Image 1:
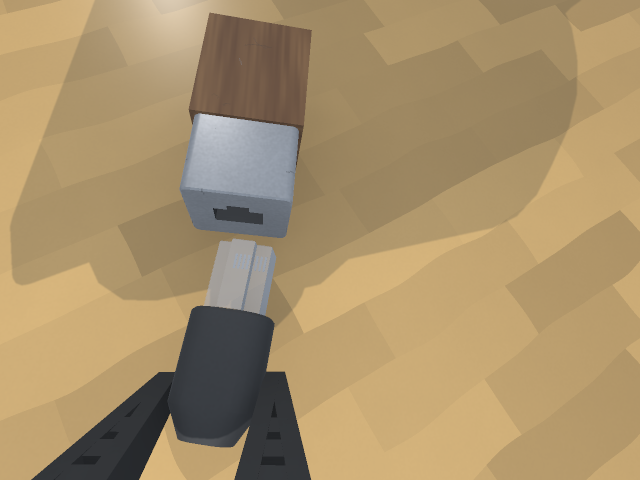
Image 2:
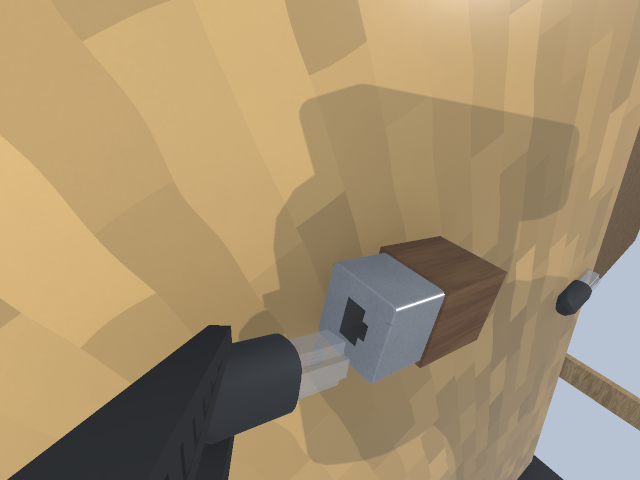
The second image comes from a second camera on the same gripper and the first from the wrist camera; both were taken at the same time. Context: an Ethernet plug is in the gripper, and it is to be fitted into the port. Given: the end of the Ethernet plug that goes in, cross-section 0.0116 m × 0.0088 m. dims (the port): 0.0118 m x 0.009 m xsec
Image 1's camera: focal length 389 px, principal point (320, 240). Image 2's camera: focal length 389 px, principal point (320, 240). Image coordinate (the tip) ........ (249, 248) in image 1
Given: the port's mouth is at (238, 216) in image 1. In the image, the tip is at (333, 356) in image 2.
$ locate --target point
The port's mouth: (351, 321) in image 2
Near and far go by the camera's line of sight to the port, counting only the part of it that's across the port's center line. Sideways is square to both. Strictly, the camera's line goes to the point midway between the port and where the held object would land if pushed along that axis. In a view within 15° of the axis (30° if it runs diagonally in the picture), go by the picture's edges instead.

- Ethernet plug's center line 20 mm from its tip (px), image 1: (229, 338)
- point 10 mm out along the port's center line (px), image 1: (233, 255)
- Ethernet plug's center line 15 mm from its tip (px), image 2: (283, 372)
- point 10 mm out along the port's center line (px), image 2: (322, 331)
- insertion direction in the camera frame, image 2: [0.78, -0.11, 0.61]
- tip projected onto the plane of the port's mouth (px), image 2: (362, 345)
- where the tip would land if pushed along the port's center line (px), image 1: (254, 209)
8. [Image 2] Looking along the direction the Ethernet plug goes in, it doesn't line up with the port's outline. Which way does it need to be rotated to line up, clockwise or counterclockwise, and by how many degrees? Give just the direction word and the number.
clockwise 10
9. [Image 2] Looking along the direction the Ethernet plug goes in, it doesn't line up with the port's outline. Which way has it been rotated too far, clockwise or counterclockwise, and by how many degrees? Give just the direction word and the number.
counterclockwise 10
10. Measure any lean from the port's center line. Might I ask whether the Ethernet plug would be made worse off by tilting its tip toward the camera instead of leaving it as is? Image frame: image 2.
No
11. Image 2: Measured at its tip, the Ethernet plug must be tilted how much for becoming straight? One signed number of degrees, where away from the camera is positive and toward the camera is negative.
-4°
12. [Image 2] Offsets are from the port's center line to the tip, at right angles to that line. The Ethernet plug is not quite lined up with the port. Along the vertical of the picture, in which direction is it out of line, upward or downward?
Downward
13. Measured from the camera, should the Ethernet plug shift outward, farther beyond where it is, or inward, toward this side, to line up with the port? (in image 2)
Outward
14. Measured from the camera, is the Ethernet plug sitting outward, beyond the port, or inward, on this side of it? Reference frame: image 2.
Inward
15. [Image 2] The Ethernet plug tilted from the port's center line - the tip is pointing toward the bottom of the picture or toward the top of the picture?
down
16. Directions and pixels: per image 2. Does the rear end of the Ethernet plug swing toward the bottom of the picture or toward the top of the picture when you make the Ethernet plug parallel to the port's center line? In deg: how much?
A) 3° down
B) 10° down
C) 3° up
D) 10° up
A
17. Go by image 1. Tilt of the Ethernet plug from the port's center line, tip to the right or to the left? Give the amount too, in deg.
right, 5°
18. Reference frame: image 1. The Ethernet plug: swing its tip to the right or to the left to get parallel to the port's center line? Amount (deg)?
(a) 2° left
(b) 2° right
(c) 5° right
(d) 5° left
d
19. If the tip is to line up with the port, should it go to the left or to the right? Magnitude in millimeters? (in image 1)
left, 3.4 mm
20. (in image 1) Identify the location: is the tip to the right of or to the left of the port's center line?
right
